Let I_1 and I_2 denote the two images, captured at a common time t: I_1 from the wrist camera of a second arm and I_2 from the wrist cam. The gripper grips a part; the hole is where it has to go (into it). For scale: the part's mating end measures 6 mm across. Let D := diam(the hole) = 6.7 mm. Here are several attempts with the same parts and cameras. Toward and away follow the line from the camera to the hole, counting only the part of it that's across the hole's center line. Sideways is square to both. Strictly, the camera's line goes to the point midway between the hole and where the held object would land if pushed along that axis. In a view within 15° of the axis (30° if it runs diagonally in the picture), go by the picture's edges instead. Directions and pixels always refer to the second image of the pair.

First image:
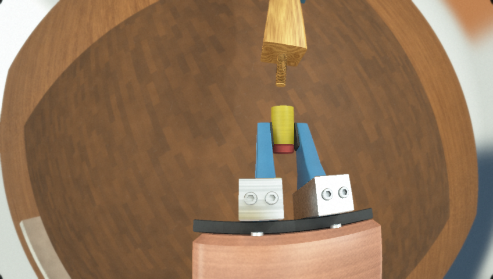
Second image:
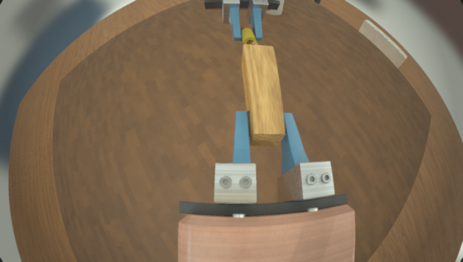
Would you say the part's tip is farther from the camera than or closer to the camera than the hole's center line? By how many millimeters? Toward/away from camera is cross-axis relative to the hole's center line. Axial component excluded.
Closer, 4.6 mm
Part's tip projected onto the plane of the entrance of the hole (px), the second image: (252, 38)
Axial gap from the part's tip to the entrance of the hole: 12.0 mm

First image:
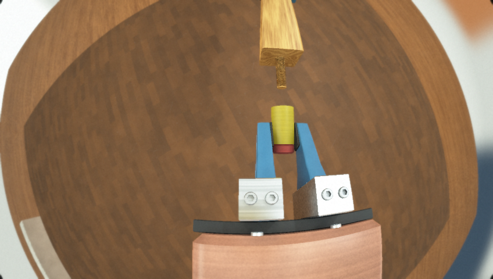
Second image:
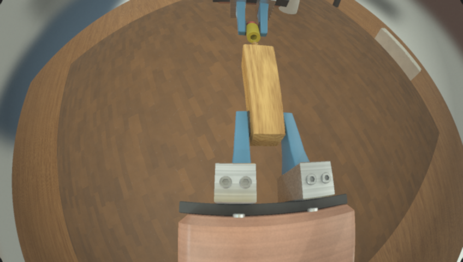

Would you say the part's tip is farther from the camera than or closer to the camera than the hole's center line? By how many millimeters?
0.0 mm
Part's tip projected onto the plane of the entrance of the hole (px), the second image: (253, 37)
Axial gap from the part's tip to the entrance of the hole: 12.3 mm

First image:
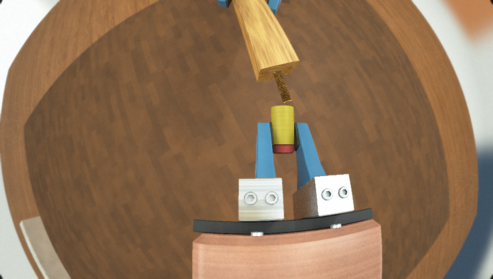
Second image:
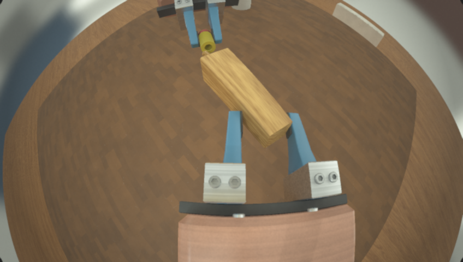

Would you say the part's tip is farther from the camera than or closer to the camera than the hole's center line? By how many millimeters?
Farther, 2.3 mm
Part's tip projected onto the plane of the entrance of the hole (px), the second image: (204, 51)
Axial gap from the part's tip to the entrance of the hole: 4.3 mm

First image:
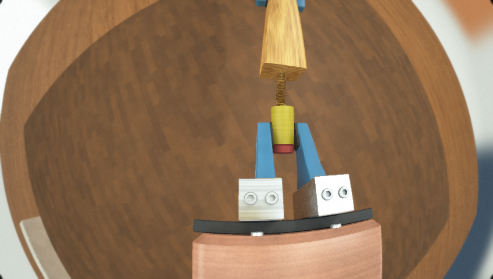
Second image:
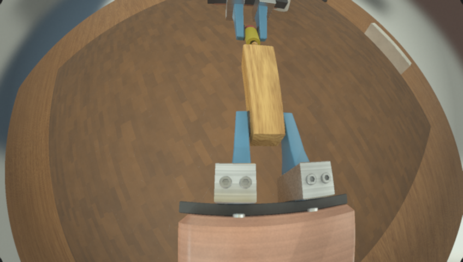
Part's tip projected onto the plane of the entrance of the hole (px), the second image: (254, 43)
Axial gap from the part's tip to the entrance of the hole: 1.6 mm
